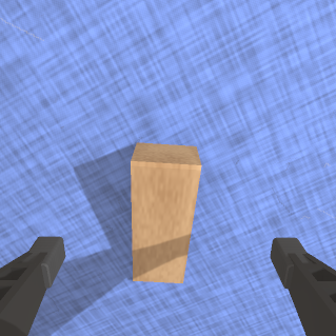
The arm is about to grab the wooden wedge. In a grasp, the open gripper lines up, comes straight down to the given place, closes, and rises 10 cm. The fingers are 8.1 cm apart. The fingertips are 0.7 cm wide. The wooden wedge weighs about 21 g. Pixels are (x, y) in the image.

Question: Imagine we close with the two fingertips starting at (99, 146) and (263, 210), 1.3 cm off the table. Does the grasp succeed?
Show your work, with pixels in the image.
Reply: Way in: clear.
The fingers overlap it by 1.4 cm from their tips.
Width at the pads: 3.0 cm
Once gripped, the pads press on it about 10° from head-on.
Weight: about 21 g
Center of mass: (162, 207), 2.0 cm horizontally from the middle of where it's gripped
The pads can hold that.
Answer: Yes.
